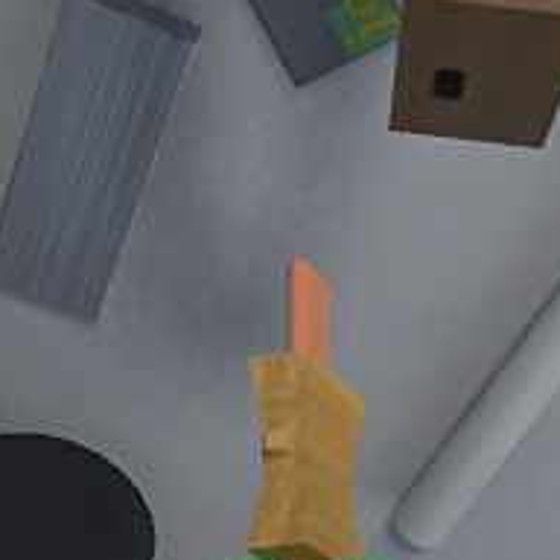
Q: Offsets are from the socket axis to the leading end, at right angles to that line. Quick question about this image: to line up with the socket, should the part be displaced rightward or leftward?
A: It should be displaced rightward.

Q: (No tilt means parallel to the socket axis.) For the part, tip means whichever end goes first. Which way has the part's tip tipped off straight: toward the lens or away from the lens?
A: Away from the lens, by 11°.

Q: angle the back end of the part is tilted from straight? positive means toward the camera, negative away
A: +11°

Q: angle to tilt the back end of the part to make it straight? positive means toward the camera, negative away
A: -11°

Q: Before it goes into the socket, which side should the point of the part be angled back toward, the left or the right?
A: It should be angled back toward the right.

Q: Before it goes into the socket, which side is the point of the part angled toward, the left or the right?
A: It's angled toward the left.

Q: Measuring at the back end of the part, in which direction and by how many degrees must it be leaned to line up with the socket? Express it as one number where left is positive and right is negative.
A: +7°

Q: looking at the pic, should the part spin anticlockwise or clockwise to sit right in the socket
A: clockwise

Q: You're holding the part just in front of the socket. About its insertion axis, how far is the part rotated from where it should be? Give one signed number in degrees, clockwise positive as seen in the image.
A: -23°
